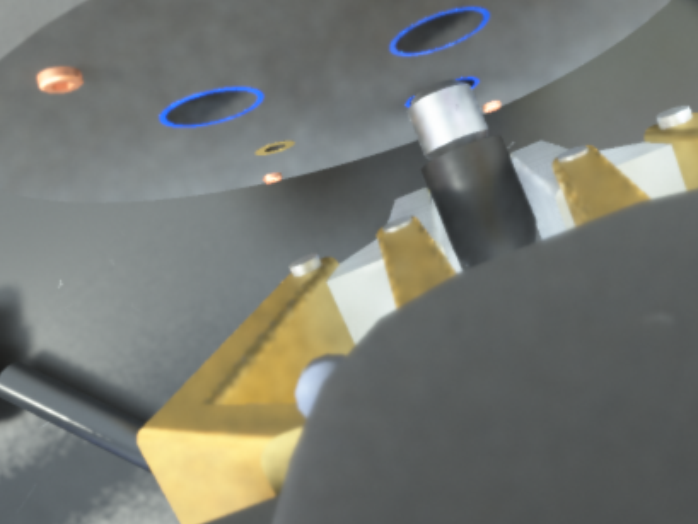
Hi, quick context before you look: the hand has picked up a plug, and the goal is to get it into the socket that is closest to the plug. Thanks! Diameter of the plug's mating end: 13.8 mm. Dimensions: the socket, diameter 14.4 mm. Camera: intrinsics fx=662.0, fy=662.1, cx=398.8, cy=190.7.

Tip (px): x=435, y=90
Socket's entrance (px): x=442, y=93
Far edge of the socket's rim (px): x=444, y=100
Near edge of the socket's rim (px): x=439, y=84
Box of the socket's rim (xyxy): [409, 79, 474, 106]
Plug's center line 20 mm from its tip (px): x=472, y=181
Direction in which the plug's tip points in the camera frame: [-0.36, -0.92, 0.13]
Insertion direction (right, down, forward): [-0.30, -0.95, 0.12]

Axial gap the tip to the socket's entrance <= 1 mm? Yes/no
Yes
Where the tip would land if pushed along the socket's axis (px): x=434, y=88
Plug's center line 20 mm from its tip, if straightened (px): x=466, y=184

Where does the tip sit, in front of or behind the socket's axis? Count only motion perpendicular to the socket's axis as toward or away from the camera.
In front

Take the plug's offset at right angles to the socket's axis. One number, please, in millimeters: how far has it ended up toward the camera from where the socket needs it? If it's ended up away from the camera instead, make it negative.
+5.9 mm

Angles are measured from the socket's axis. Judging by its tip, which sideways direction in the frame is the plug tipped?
Left

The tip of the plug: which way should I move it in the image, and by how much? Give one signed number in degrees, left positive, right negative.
-4°

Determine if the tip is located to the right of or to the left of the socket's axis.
Left

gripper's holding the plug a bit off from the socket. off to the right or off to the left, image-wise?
to the left
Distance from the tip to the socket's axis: 6.0 mm
